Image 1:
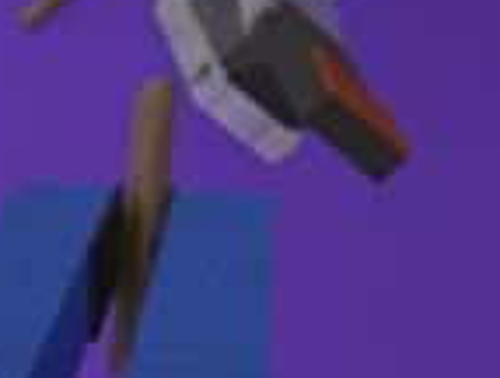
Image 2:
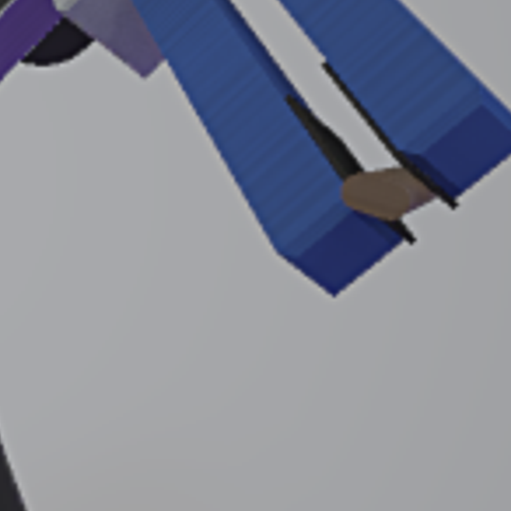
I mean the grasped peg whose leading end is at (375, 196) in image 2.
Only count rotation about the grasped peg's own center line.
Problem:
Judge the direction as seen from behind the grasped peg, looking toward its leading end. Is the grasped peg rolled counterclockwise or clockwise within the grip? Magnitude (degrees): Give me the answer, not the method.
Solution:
Clockwise, 30 deg
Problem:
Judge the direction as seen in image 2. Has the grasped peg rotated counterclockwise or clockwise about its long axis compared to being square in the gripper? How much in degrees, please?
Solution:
Counterclockwise, 30 deg
